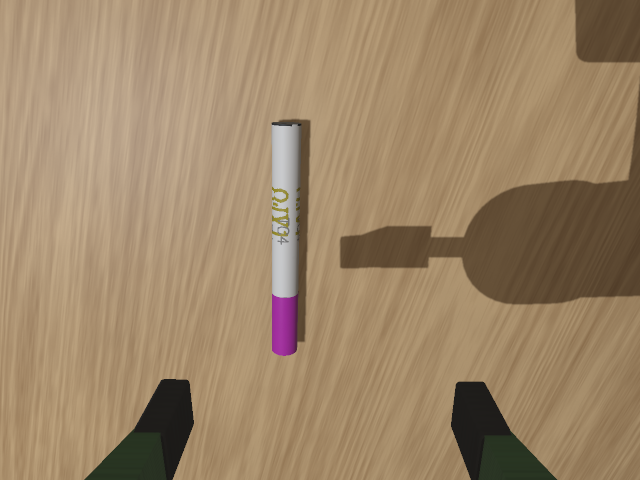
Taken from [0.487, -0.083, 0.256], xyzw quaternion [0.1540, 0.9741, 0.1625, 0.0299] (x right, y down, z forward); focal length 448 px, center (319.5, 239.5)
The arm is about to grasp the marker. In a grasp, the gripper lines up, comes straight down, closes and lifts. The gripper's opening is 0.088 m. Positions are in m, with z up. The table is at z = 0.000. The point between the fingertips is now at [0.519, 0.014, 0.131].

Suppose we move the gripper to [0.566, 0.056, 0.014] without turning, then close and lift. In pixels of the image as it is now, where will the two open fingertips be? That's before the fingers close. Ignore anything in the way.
[201, 350] and [342, 351]

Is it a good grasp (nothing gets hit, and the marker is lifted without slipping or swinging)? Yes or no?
No

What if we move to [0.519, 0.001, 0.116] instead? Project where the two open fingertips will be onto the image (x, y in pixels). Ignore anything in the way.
[189, 347] and [433, 348]

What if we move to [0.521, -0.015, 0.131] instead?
[151, 334] and [427, 335]

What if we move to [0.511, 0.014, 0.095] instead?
[232, 340] and [447, 341]

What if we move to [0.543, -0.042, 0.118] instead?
[71, 261] and [334, 263]

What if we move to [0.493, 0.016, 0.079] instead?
[281, 314] and [480, 315]

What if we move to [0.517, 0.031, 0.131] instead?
[216, 441] and [468, 443]

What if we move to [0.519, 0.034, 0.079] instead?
[241, 362] and [432, 364]
